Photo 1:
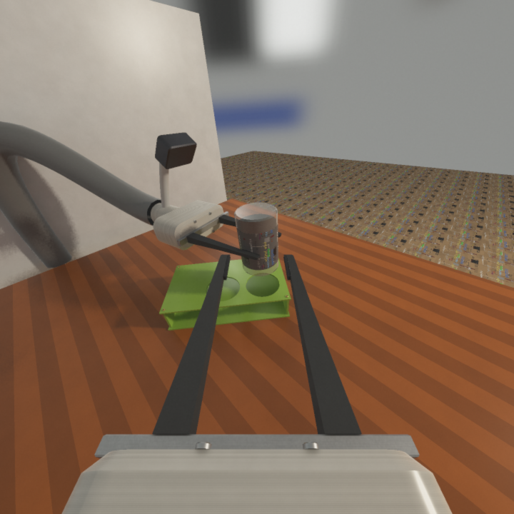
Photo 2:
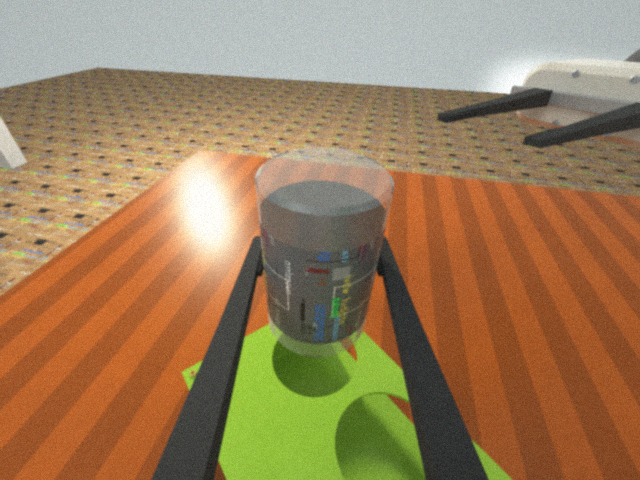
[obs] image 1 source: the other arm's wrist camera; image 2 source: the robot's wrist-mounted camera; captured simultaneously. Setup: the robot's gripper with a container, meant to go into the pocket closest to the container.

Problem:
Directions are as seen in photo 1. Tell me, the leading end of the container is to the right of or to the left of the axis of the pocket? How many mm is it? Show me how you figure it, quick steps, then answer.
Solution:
Leading end at (260,264), pocket at (262,284)
Gap along the axis ≈ 41.8 mm
Pushed straight in, it lands at (261,284)
Its miss has a component of 0.8 px to the left
Scale that way ≈ 0.59 px/mm
Offset = 0.8 / 0.59 = 1.4 mm
So: left, 1.4 mm

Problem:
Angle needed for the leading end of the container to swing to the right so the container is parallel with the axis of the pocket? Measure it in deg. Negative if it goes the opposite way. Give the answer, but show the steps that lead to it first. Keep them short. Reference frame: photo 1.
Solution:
Leading end at (260,264)
50 mm back along its center line: (258,237)
If it were straight, that would be at (259,237)
The difference has a component of 0.9 px to the left
At about 0.71 px/mm, that's 0.9 / 0.71 = 1.3 mm
Its top leans asin(1.3 / 50) = 1° that way, so its leading end points to the right
So: -1

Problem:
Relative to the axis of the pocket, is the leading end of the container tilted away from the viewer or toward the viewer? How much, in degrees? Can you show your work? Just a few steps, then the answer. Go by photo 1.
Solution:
If it were straight, the container would be seen about 51° from end-on
It's seen about 50° from end-on
Its top leans 51 - 50 = 1° toward the viewer, so its leading end points away from the viewer
So: away, 1°
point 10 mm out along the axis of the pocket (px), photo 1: (262,279)
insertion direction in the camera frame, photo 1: [0.06, 0.80, 0.60]
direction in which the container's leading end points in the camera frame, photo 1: [0.08, 0.79, 0.61]
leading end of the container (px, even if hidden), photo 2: (316,315)
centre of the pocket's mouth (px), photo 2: (314,354)
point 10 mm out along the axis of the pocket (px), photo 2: (314,345)
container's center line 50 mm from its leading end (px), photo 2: (320,250)
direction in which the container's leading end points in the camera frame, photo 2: [-0.04, 0.78, 0.62]
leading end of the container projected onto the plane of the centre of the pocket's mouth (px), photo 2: (316,355)

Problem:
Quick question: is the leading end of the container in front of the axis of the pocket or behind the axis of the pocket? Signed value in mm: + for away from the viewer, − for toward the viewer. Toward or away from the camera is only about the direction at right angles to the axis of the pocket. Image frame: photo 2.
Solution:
-1.0
